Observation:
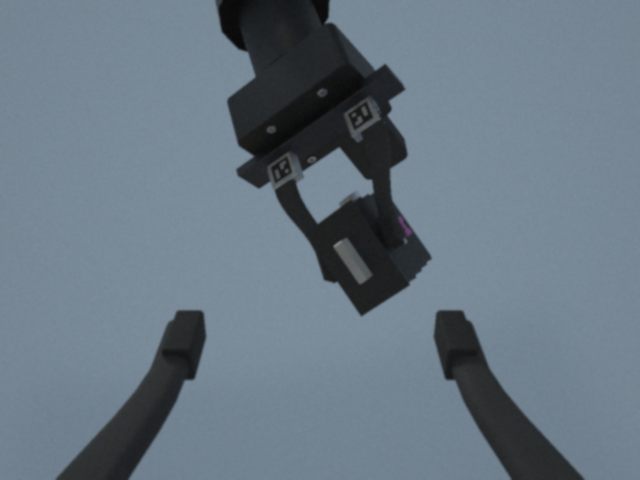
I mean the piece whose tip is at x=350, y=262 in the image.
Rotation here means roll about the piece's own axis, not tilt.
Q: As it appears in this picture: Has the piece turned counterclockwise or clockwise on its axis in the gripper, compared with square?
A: counterclockwise
